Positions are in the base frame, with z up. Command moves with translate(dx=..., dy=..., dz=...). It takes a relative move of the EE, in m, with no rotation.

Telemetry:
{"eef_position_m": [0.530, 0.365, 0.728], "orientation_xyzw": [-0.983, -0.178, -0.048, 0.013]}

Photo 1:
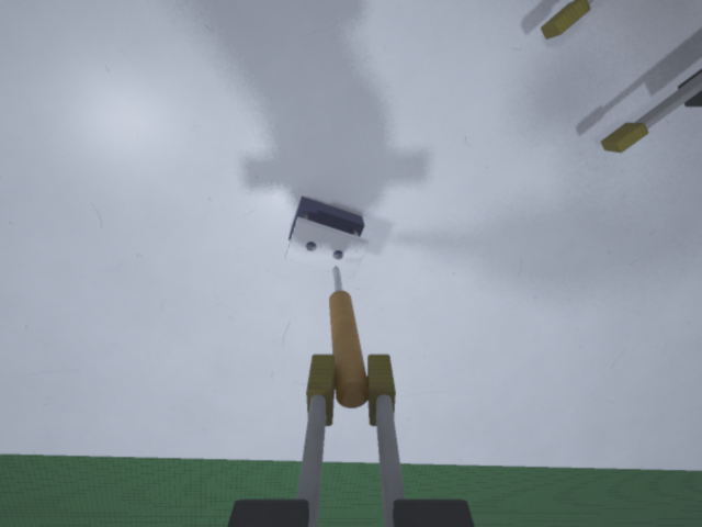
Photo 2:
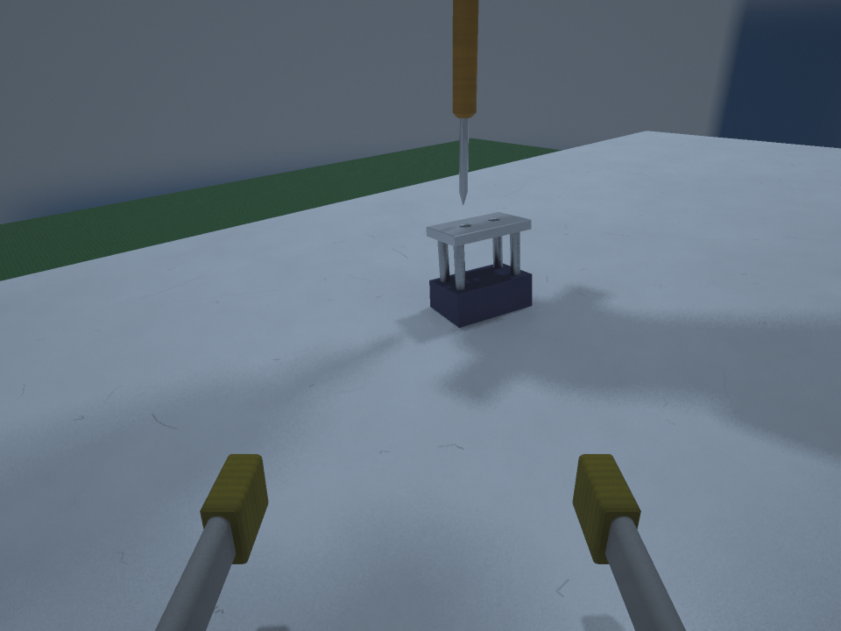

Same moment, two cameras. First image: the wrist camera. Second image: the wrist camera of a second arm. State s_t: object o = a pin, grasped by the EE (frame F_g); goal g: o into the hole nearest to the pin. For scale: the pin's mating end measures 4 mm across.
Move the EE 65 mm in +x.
translate(dx=0.065, dy=0.000, dz=0.000)
